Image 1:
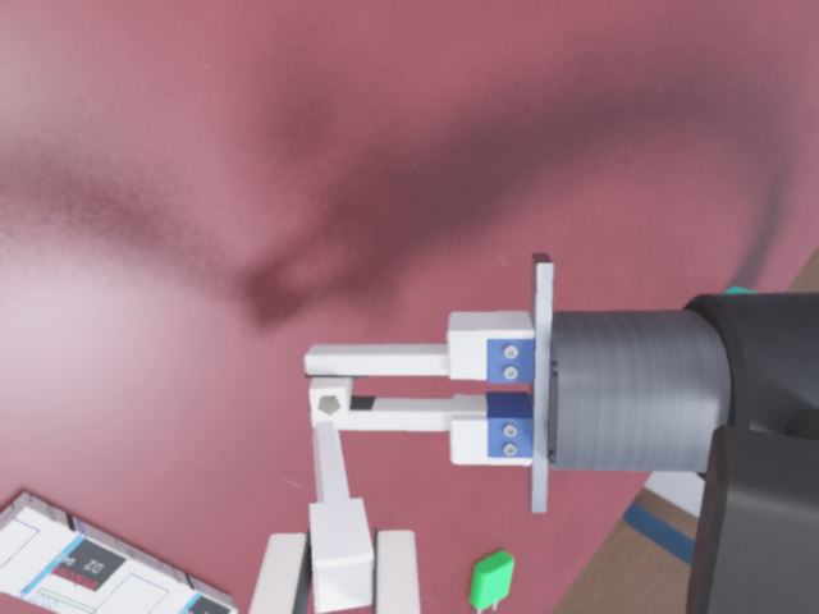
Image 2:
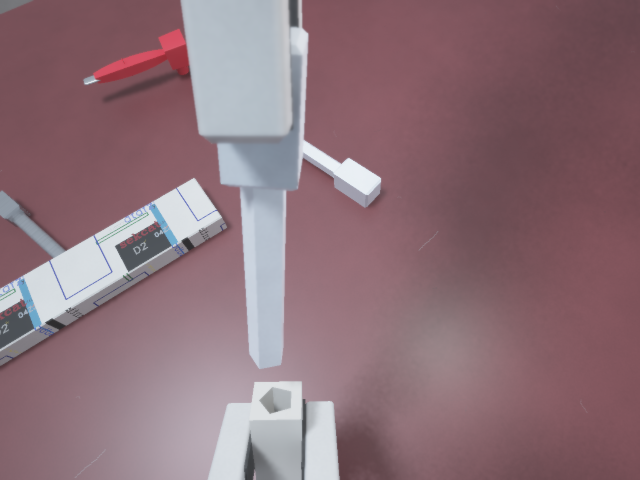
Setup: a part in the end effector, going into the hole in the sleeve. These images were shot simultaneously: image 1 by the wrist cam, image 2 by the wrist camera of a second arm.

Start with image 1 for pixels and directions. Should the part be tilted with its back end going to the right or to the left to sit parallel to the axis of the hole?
Left
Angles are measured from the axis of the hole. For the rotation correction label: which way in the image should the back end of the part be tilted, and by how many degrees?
Left, 8°
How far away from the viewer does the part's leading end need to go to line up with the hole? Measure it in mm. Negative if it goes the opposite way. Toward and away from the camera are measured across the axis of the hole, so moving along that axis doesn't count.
-1.5
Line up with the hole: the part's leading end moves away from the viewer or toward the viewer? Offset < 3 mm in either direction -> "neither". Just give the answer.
neither
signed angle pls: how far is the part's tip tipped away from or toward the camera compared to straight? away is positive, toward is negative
+6°
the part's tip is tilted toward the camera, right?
no
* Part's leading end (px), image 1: [325, 430]
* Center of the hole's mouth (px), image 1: [329, 404]
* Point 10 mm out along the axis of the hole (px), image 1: [326, 418]
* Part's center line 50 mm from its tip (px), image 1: [335, 516]
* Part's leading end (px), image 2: [267, 355]
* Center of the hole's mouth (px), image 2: [276, 399]
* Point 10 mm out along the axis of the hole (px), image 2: [274, 372]
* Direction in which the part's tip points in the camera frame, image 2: [-0.06, 0.79, 0.61]
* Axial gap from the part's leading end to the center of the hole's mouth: 15.9 mm
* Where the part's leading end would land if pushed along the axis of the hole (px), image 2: [271, 400]
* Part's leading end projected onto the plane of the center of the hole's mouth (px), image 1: [329, 408]
